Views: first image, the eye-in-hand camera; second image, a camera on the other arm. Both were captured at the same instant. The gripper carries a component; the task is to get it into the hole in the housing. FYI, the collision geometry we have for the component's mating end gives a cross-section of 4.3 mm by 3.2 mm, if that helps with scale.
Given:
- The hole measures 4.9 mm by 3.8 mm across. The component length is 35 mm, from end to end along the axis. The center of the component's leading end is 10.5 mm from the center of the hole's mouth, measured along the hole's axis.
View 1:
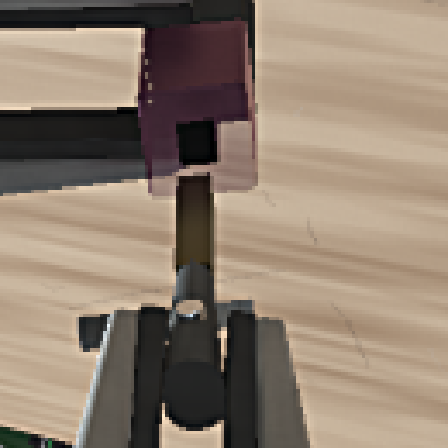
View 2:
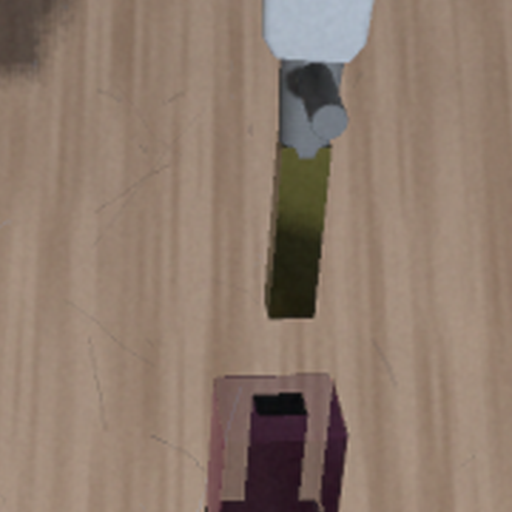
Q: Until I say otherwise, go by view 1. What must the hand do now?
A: It's lined up and straight, so slide it straight in.
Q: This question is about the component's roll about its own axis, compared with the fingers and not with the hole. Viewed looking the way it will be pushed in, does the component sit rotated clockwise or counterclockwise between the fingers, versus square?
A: counterclockwise
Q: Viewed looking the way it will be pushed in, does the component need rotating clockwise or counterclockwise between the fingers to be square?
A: clockwise
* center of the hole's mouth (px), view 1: [197, 143]
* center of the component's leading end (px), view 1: [196, 193]
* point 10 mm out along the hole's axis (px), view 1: [195, 191]
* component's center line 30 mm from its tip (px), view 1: [194, 364]
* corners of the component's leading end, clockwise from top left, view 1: [176, 175], [210, 171], [215, 212], [182, 215]
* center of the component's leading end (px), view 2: [288, 310]
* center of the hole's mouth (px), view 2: [280, 404]
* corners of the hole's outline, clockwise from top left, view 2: [252, 393], [302, 392], [308, 415], [257, 416]
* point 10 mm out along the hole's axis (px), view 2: [288, 315]
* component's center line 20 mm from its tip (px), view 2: [307, 106]
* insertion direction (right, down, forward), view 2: [-0.04, 0.74, 0.67]
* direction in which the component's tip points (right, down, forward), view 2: [-0.04, 0.75, 0.67]
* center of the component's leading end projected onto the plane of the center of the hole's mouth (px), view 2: [280, 403]
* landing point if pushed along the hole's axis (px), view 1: [198, 143]
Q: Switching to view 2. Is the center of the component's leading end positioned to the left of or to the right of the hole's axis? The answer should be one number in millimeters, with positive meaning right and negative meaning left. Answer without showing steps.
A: 0
